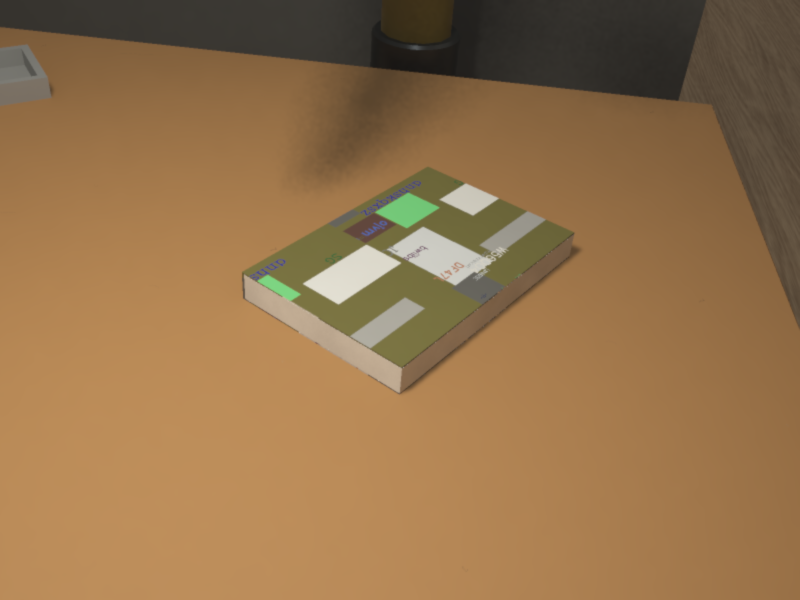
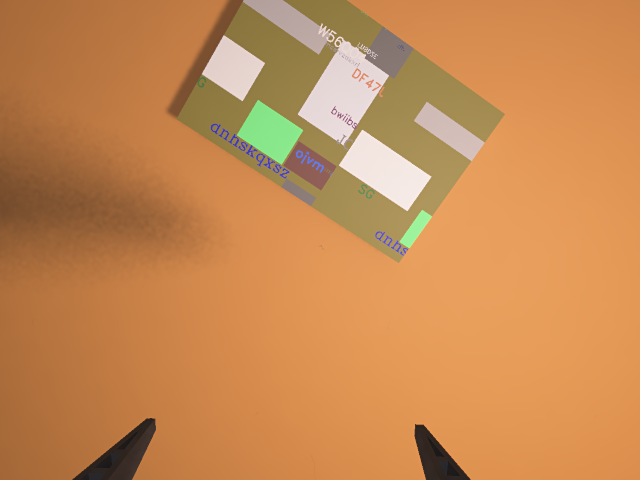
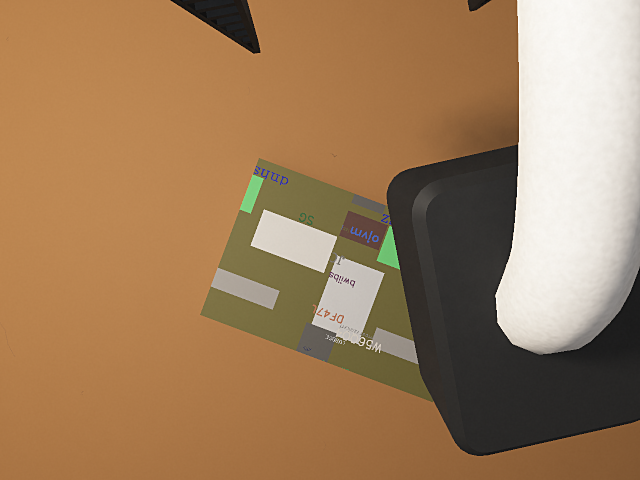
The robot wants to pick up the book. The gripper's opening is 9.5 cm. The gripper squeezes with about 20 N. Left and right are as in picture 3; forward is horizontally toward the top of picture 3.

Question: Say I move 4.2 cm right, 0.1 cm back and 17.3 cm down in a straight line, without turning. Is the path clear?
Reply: Yes.
